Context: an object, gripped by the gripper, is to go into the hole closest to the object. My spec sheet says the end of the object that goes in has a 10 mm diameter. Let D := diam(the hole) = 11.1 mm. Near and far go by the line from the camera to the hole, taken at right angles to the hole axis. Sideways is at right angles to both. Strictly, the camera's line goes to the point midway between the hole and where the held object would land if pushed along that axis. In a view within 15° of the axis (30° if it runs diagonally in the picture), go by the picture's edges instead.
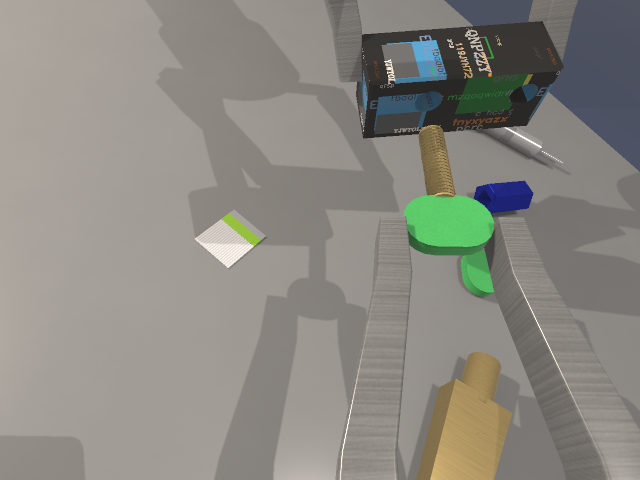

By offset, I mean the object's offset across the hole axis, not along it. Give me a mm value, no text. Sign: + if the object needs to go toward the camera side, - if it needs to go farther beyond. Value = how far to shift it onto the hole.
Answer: 4.0
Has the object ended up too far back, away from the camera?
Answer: Yes
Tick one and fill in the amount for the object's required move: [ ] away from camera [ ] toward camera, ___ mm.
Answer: Toward camera, 4.0 mm
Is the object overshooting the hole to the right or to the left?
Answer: left
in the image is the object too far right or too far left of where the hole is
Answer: too far left
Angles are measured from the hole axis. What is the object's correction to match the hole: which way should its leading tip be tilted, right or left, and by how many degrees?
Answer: Left, 3 degrees
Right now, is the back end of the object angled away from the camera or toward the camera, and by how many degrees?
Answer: Toward the camera, 9 degrees
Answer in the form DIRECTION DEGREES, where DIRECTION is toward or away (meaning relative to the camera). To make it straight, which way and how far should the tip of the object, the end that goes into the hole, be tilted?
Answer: toward 9
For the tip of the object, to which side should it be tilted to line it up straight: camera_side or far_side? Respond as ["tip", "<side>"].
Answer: ["tip", "camera_side"]
